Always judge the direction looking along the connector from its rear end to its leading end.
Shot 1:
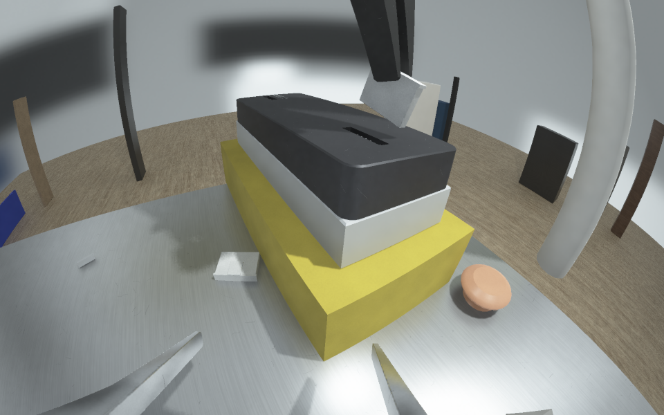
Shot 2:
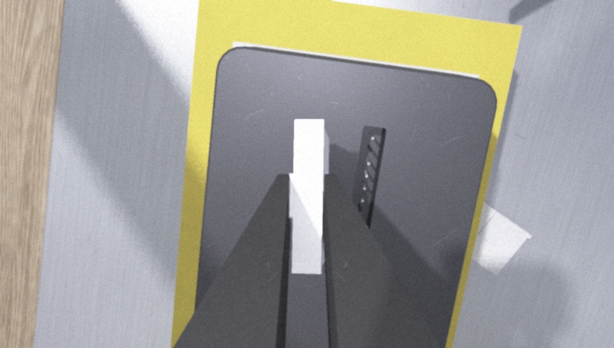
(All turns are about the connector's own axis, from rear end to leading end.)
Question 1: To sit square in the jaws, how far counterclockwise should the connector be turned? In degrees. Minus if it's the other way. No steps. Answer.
1
